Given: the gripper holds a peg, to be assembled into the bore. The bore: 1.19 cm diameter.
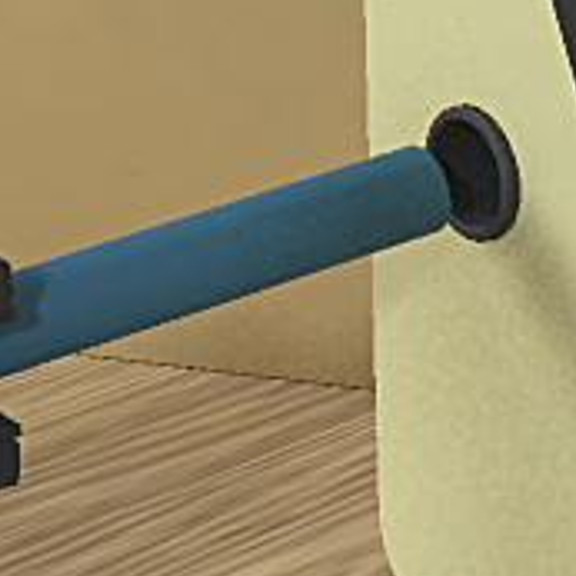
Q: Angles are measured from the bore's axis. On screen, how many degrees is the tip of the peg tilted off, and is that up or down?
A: 3.5°, up
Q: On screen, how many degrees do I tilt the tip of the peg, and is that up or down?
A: 3.5°, down
